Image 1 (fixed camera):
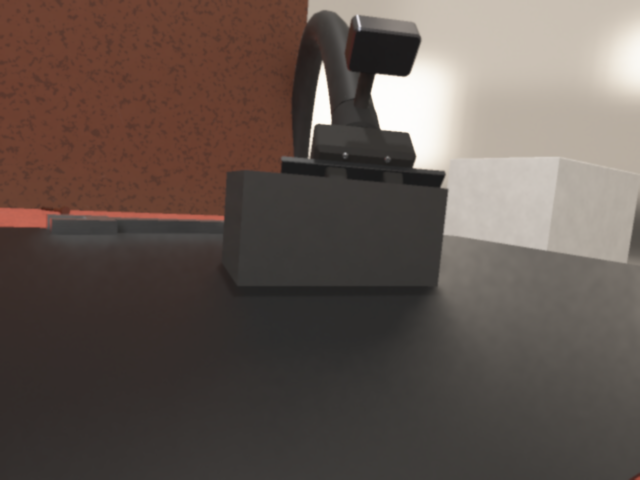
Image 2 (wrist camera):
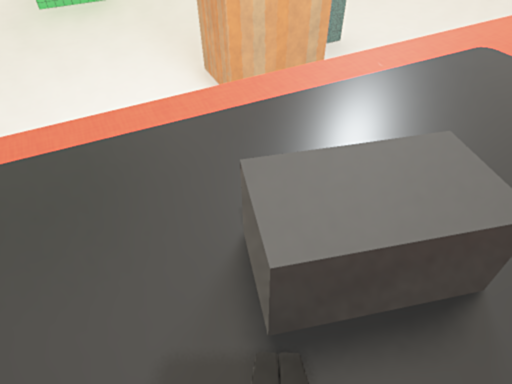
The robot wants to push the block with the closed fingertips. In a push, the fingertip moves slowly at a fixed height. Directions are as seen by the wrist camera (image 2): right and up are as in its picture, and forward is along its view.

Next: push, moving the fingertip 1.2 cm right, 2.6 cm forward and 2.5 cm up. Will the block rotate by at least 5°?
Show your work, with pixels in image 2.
The push goes from (278, 364) to (299, 283).
In image 2, it goes mostly up.
The center of mass is at (364, 226). Projected to the push's height, it's at (356, 254).
The push's line passes left of the center of mass.
Pushing up, left of the center of mass, turns it clockwise.
Answer: Yes

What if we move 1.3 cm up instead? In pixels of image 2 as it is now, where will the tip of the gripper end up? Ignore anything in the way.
(278, 330)

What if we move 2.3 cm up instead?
(278, 307)

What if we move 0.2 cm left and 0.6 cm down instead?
(273, 379)
